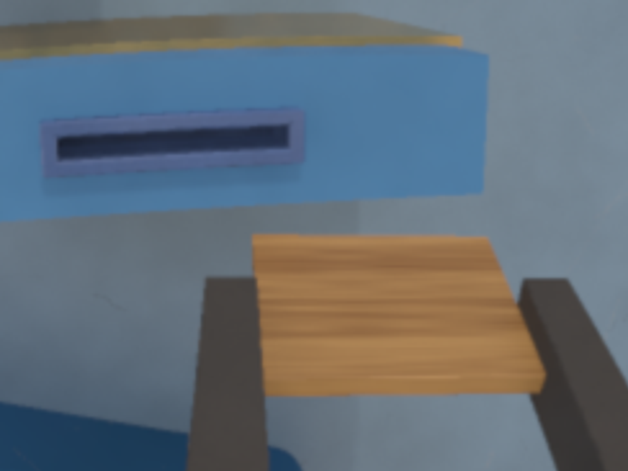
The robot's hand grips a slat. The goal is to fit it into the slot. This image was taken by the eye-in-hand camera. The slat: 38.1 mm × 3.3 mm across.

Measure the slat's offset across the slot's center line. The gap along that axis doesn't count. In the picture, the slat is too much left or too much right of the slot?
Too much right
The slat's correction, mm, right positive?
-30 mm
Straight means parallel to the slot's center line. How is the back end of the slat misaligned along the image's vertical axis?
Tilted down
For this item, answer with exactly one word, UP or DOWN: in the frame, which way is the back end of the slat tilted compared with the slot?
DOWN
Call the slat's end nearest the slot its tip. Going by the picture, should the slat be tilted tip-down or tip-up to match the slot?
tip-down
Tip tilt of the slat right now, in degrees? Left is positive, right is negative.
-8.3°
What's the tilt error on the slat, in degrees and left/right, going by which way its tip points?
8.3° right
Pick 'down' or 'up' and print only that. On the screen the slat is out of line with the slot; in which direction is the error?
down
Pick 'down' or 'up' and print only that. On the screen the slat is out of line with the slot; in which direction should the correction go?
up
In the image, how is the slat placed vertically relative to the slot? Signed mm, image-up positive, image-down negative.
-14 mm
